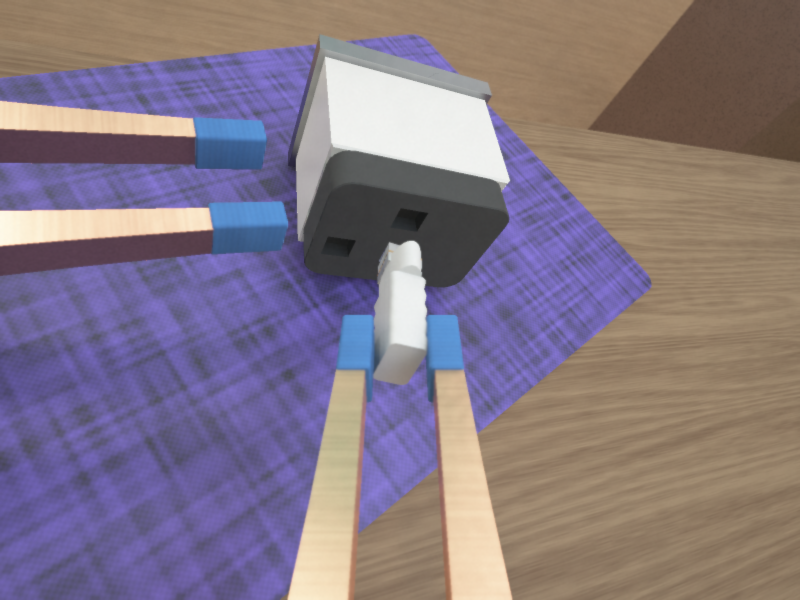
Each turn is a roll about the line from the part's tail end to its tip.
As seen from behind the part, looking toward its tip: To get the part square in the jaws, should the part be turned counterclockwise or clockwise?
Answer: counterclockwise
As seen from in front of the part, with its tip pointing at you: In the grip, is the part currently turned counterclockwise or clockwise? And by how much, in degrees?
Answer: counterclockwise, 20°
